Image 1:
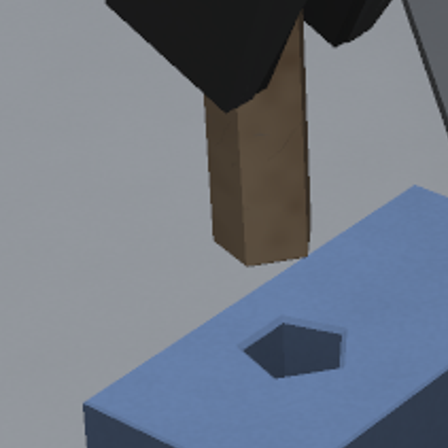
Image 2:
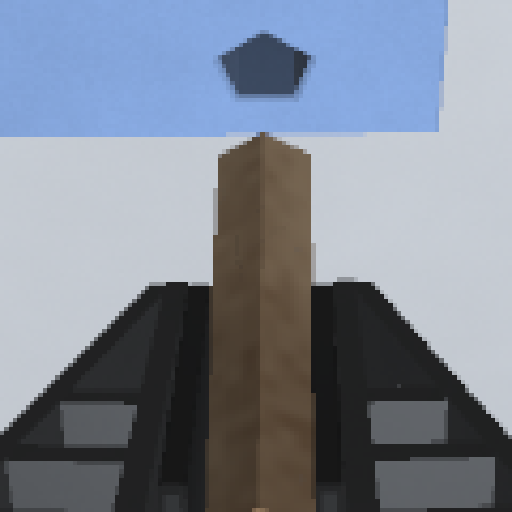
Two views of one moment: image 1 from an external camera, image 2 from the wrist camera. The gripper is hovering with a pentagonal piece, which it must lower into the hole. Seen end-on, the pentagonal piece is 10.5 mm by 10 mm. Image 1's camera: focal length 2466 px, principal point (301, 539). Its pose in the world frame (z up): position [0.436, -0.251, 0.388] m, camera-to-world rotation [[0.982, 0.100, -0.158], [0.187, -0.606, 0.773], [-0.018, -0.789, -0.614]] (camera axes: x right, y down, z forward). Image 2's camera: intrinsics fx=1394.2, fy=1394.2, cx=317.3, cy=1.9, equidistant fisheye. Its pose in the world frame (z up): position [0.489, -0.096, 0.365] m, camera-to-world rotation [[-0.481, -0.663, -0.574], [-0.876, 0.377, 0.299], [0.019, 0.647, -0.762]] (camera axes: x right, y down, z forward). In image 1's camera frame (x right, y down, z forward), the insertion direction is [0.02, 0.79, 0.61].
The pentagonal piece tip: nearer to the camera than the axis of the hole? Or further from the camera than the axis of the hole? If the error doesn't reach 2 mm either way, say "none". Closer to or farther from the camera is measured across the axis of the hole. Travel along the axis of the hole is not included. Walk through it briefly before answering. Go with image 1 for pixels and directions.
Image 1: leading end at (266, 242), hole at (296, 346)
Image 2: leading end at (264, 163), hole at (265, 71)
Let g be the gap along the axis, d the offset away from image 1's camera, and s the offset to the right in image 1
s ≈ -2.8 mm
In image 1 it looks 10.8 mm out along the axis: 0.83 g + 0.55 d = 10.8
In image 2 it looks 0.1 mm across the axis (right is positive): -0.73 d - 0.68 s = 0.1
Solving: g = 11.4 mm, d = 2.5 mm
=> further

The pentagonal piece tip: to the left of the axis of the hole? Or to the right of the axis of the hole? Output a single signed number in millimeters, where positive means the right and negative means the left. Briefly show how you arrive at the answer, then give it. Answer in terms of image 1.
Leading end at (266, 242), hole at (296, 346)
Gap along the axis ≈ 11.3 mm
Pushed straight in, it lands at (269, 334)
Its miss has a component of 26.8 px to the left
Scale that way ≈ 9.47 px/mm
Offset = 26.8 / 9.47 = 2.8 mm
=> -2.8
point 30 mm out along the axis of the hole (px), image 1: (290, 90)
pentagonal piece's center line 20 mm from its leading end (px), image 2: (263, 306)
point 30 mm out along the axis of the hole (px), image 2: (262, 270)
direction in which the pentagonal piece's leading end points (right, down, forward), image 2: [-0.02, -0.67, 0.75]
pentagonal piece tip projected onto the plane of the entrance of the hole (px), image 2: (265, 94)
